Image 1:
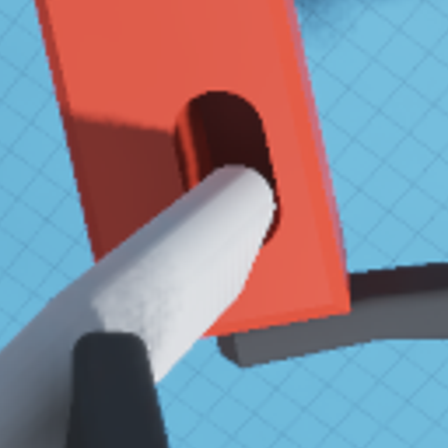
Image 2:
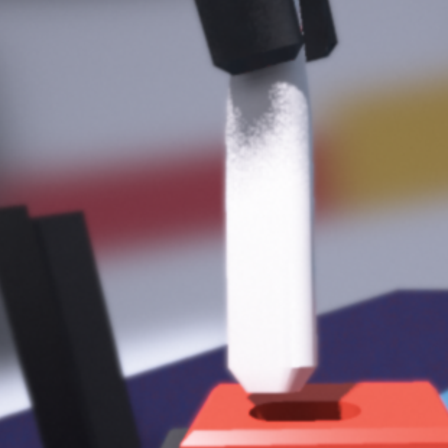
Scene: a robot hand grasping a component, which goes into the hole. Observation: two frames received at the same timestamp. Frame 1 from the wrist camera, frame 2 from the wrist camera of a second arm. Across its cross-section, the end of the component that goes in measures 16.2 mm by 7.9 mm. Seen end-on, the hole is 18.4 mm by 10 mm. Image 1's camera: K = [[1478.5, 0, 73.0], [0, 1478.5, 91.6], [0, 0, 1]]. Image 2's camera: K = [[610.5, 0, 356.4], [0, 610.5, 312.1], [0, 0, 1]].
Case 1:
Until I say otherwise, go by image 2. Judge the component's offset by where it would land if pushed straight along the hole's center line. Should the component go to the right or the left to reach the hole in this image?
The right

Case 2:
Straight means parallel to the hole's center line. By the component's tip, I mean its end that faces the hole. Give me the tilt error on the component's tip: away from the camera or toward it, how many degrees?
Toward the camera, 14°

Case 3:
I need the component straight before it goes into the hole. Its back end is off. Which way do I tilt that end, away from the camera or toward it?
Toward the camera.
